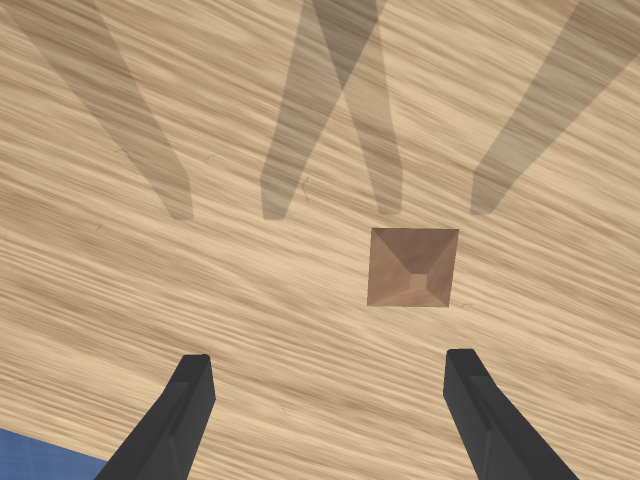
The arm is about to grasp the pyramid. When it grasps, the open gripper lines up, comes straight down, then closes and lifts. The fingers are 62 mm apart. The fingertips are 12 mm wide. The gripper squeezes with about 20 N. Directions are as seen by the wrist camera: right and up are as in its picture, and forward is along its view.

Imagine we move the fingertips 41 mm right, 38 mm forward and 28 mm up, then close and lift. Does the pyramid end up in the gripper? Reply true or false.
false
